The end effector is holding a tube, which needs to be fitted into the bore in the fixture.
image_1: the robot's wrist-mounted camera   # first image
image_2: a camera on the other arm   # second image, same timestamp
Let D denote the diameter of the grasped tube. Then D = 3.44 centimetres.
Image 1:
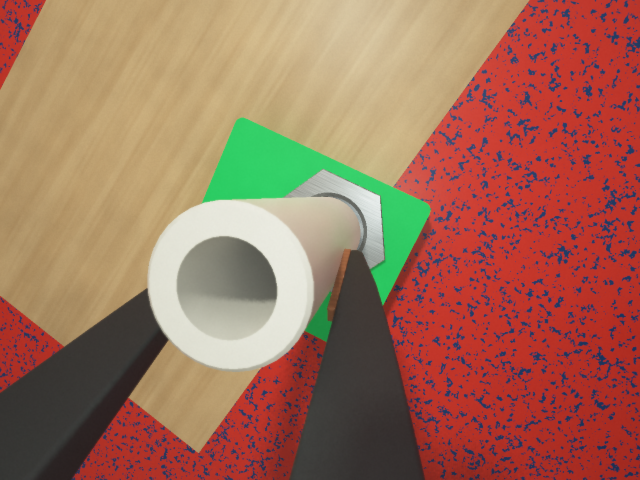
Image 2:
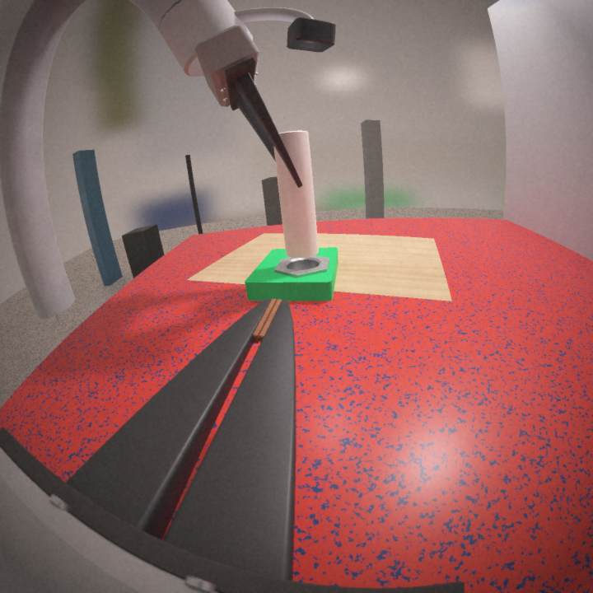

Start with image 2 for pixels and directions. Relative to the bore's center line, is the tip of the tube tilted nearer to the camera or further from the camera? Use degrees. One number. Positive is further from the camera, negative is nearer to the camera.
0
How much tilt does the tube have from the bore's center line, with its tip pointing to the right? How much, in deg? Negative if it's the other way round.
0
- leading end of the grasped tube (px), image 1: (324, 232)
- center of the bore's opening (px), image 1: (327, 231)
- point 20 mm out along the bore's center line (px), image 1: (321, 235)
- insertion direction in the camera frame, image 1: [0.16, -0.10, 0.98]
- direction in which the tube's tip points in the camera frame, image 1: [0.16, -0.10, 0.98]
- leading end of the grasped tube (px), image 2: (302, 252)
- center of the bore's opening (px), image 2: (302, 263)
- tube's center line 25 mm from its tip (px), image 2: (300, 229)
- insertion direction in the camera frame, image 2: [0.09, 0.89, 0.45]
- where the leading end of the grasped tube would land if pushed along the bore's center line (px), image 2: (303, 263)
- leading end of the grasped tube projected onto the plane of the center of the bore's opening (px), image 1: (327, 230)
